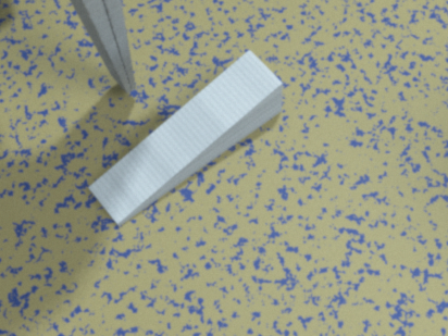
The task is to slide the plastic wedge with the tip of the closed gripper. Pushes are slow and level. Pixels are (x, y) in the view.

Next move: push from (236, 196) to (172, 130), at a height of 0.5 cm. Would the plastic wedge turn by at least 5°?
Yes.
